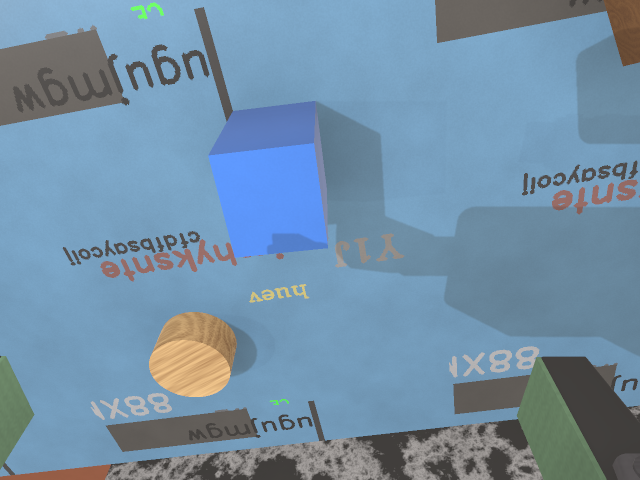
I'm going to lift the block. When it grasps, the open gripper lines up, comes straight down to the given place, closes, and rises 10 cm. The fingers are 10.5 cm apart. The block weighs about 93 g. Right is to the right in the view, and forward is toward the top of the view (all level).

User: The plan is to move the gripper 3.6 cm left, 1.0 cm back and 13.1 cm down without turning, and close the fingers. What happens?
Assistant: It's held firmly, and lifts cleanly.

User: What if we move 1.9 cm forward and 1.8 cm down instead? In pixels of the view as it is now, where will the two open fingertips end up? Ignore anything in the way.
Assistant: (36, 261) and (515, 262)

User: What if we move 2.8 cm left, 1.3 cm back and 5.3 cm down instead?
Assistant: (38, 283) and (365, 284)

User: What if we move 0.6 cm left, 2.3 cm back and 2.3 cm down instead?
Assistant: (71, 378) and (452, 379)

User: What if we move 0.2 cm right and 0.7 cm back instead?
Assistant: (43, 409) and (528, 410)
